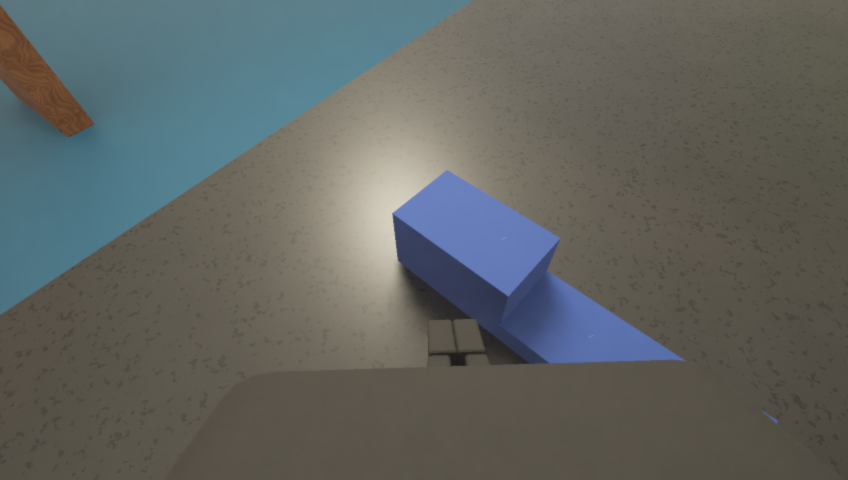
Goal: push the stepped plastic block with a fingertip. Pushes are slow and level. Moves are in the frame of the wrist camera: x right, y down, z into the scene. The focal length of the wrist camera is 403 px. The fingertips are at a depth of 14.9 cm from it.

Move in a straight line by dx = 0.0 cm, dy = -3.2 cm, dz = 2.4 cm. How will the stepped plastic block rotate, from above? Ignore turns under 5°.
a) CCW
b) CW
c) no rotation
b

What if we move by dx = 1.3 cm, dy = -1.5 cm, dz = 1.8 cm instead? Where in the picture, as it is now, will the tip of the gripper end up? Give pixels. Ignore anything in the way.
(479, 291)

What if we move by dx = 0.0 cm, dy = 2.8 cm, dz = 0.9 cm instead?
(450, 401)
